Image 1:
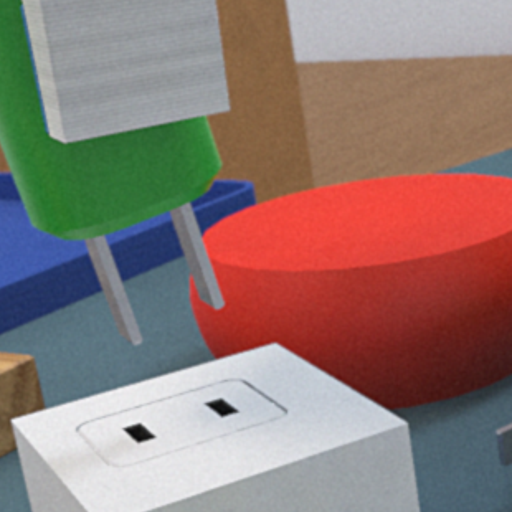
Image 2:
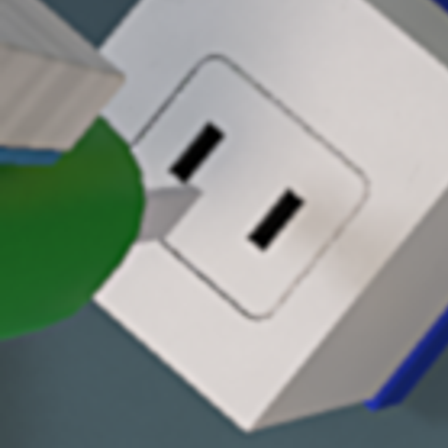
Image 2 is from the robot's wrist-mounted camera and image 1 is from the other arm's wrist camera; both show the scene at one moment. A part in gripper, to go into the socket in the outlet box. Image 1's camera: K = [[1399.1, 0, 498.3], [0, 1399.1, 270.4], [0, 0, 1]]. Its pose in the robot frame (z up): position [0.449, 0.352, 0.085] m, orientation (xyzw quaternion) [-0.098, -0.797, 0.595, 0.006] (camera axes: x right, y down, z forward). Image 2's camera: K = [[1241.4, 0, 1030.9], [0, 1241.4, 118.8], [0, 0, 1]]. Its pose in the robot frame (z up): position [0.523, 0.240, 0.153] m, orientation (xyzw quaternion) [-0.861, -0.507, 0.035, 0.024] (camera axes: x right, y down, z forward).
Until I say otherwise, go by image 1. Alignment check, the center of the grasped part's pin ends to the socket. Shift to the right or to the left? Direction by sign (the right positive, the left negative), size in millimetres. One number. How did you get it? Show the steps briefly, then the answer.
Tip at [172, 321], socket at [181, 420]
Gap along the axis ≈ 15.0 mm
Pushed straight in, it lands at [190, 417]
Its miss has a component of 10.2 px to the right
Scale that way ≈ 7.0 px/mm
Offset = 10.2 / 7.0 = 1.5 mm
Final answer: -1.5
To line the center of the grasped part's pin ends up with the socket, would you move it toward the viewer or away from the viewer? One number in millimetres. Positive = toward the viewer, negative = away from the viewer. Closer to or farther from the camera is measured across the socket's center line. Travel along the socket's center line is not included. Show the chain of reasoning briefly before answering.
Image 1: tip at [172, 321], socket at [181, 420]
Image 2: tip at [131, 173], socket at [236, 186]
Let g be the gap along the axis, d the offset away from image 1's camera, and s the offset to the right in image 1
s ≈ 1.5 mm
In image 1 it looks 14.1 mm out along the axis: 0.93 g + 0.36 d = 14.1
In image 2 it looks -1.0 mm across the axis (down is positive): 0.61 d - 0.8 s = -1.0
Solving: g = 15.0 mm, d = 0.3 mm
Final answer: 0.3
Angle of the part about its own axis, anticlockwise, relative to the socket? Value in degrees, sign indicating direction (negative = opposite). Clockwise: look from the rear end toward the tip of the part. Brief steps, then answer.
Across its tip, its midline runs from [126, 341] to [217, 302]
Matched to the socket, that would run from [127, 341] to [217, 302]
So it's rolled about 0°
Final answer: 0
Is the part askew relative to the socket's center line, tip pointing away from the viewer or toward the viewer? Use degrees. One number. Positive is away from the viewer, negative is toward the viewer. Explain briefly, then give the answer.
Tip at [172, 321]
20 mm back along its center line: [127, 193]
If it were straight, that would be at [147, 187]
The difference has a component of 1.2 px toward the viewer
At about 1.45 px/mm, that's 1.2 / 1.45 = 0.8 mm
Its rear end leans asin(0.8 / 20) = 2° that way, so its tip points away from the viewer
Final answer: 2
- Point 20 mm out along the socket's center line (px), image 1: [156, 291]
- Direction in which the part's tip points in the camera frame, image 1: [0.23, 0.90, 0.36]
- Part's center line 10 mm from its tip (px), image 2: [66, 180]
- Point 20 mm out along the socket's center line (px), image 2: [103, 182]
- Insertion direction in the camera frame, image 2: [0.04, 0.08, 1.00]
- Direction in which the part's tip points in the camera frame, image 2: [-0.08, -0.02, 1.00]
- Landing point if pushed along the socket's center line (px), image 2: [227, 177]
